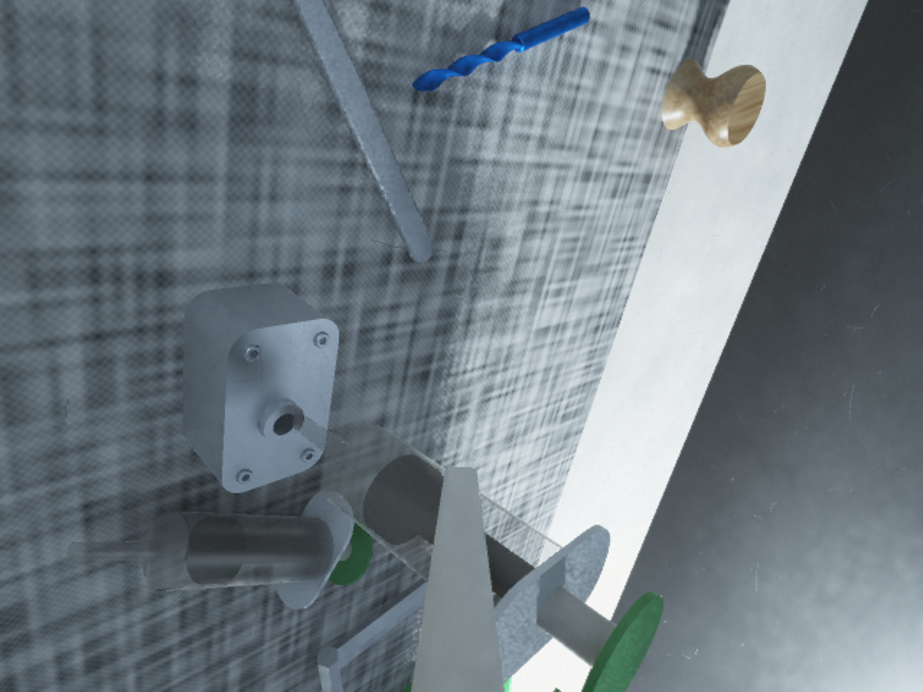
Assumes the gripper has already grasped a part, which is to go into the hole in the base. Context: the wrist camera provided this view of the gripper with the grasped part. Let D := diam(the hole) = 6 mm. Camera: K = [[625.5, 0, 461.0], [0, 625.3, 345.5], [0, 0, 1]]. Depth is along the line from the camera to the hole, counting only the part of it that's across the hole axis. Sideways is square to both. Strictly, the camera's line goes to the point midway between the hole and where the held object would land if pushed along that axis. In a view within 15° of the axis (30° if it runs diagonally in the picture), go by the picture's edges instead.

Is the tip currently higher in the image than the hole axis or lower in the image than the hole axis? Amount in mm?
Higher, 2.9 mm
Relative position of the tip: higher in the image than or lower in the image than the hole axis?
Higher
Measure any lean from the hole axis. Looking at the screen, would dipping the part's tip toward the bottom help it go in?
No
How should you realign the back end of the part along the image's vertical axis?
Tilt it down
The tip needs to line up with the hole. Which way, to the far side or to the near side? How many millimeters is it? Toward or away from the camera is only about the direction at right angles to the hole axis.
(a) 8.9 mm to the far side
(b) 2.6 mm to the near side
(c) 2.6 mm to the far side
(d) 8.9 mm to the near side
b
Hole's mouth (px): (284, 424)
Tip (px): (299, 421)
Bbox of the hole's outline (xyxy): [273, 413, 295, 435]
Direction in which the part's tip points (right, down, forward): [-0.73, -0.36, 0.58]
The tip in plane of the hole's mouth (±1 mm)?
Yes
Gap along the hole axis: 0.3 mm
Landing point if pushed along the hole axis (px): (298, 421)
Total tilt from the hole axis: 5.5°
